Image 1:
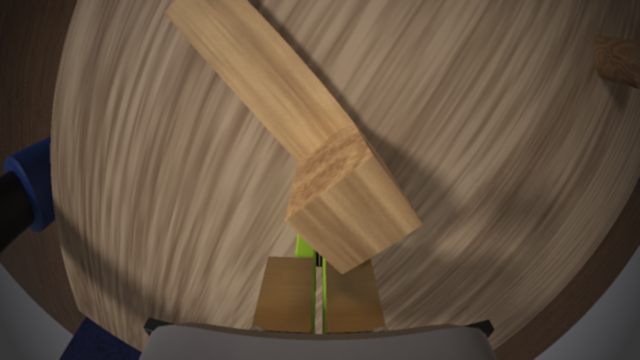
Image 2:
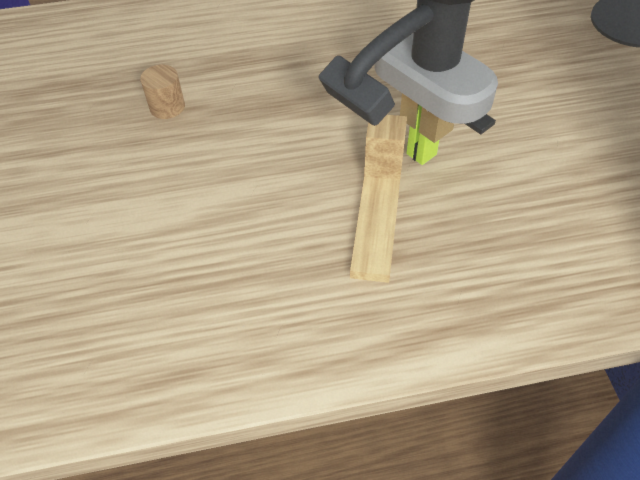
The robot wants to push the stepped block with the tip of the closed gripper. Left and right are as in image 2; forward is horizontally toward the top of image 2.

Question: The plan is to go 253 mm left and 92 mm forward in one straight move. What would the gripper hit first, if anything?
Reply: The stepped block
